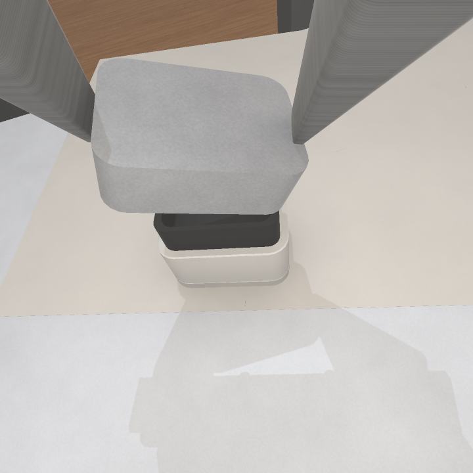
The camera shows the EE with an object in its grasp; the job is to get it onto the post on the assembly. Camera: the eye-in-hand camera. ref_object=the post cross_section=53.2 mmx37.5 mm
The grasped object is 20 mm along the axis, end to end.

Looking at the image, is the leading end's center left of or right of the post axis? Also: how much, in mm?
left, 4.4 mm
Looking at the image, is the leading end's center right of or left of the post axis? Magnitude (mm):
left, 4.4 mm
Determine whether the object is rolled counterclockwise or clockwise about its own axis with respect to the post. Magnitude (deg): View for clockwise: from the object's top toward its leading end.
counterclockwise, 10°
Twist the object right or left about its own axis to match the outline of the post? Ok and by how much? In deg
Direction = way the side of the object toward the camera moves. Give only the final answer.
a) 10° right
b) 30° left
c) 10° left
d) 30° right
c
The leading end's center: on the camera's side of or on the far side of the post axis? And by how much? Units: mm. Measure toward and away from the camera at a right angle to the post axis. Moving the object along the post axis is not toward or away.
camera's side, 12.3 mm
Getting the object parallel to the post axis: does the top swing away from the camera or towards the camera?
away
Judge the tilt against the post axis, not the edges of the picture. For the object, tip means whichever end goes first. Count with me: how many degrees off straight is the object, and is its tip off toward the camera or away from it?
8 degrees, away from the camera.
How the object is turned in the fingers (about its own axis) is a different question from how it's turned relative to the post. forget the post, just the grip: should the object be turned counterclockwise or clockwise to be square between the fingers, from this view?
clockwise
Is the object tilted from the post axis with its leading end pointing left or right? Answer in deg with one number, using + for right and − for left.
-20
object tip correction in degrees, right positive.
20
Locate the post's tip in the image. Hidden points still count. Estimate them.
[216, 193]
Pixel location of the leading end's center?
[194, 161]
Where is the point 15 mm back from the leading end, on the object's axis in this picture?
[201, 126]
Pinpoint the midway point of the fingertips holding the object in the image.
[195, 127]
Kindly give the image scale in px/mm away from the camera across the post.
1.7
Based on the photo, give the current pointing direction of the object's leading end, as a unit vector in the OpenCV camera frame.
[-0.22, 0.50, 0.84]
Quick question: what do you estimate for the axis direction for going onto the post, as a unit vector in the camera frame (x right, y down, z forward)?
[0.15, 0.54, 0.83]
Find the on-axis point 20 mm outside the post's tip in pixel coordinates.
[206, 159]
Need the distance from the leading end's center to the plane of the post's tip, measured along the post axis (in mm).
32.2 mm
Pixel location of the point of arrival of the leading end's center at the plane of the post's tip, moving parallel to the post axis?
[213, 217]
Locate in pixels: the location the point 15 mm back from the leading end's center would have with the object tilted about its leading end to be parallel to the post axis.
[182, 124]
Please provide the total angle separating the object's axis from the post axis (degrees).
22°
